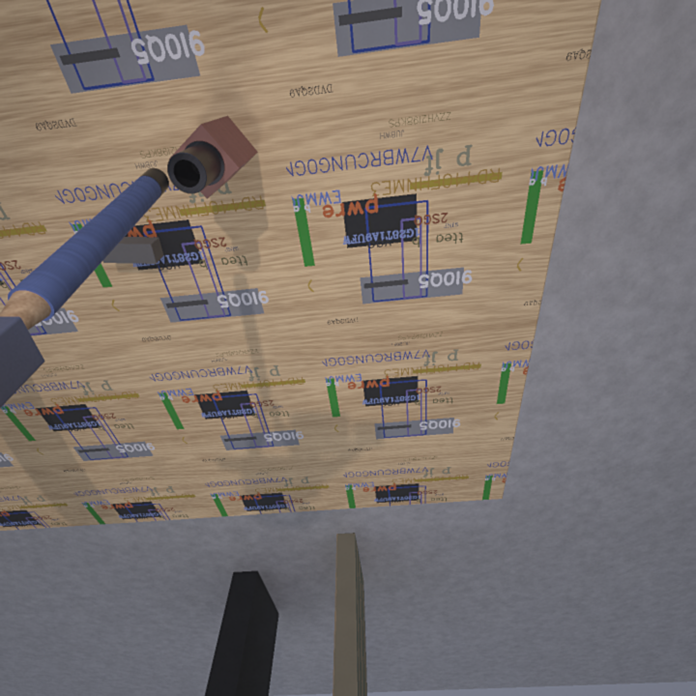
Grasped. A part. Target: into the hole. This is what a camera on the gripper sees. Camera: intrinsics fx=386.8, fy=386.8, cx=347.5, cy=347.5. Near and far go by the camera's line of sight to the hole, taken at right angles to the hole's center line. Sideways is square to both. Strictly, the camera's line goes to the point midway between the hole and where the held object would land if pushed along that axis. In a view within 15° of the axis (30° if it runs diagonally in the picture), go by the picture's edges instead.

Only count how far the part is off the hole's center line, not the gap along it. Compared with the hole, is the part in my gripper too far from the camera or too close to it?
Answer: It's too far from the camera.
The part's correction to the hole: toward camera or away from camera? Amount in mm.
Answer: Toward camera, 8.6 mm.
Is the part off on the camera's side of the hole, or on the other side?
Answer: the other side
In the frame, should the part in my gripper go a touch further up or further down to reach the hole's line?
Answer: down
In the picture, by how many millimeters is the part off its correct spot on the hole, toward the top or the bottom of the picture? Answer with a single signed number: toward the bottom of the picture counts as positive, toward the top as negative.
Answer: -4.5 mm
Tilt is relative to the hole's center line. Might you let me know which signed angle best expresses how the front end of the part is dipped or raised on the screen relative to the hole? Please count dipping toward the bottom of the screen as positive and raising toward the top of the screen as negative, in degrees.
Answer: -6.5°
